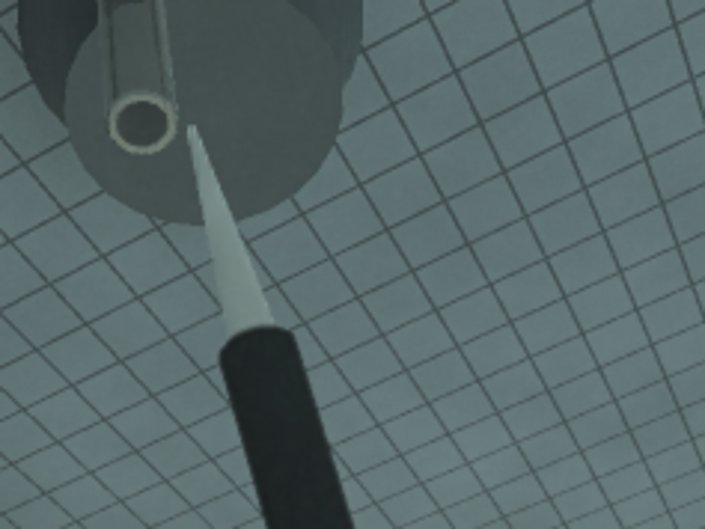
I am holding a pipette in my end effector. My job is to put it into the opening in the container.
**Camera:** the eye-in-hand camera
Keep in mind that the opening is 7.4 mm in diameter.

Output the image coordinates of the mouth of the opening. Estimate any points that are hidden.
(142, 124)
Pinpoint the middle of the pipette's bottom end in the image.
(191, 128)
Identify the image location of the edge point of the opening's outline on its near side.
(139, 101)
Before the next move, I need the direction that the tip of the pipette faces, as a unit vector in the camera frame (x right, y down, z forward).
[-0.27, -0.90, 0.35]
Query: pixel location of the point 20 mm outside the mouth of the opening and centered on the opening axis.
(150, 211)
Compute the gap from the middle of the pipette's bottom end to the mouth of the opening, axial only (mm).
1.3 mm
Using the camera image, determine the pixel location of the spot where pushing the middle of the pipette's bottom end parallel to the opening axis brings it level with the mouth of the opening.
(190, 123)
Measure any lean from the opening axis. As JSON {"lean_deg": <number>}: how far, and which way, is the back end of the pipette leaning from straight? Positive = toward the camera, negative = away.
{"lean_deg": -17}
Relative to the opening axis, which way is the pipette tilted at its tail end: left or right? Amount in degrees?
right, 8°
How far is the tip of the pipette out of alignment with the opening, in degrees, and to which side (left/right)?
8 degrees, left
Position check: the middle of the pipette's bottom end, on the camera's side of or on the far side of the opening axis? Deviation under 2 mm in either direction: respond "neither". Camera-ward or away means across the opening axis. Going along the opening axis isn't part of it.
neither
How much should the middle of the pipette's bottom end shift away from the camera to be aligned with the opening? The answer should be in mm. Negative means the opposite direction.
-0.6
